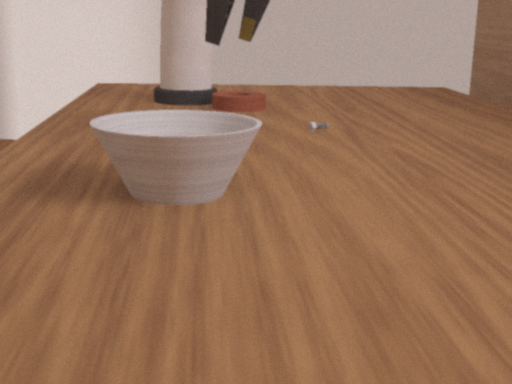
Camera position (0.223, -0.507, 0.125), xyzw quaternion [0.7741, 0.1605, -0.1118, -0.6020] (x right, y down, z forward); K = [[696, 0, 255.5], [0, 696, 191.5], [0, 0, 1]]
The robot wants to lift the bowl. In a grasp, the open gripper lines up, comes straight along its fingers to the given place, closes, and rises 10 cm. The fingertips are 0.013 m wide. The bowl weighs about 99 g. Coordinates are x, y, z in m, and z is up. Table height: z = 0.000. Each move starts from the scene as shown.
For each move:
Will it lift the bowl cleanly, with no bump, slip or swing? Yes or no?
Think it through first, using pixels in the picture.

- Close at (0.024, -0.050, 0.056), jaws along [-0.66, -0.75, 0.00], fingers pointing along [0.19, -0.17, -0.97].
Open fingertips: (184, 114) and (294, 109)
Their height above the table: 0.056 m
Way in: clear.
Between the pads: nothing. They close 0.003 m short of it.
Answer: No

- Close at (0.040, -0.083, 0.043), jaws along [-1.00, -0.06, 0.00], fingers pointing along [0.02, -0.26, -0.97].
Open fingertips: (184, 133) and (306, 142)
Their height above the table: 0.043 m
Way in: clear.
The fingers overlap it by 0.010 m from their tips.
Width at the pads: 0.009 m
Once gripped, the pads press on it about 15° from head-on.
Weight: about 99 g
Center of mass: (177, 161)
That's more twist than the pads can resist.
Answer: No
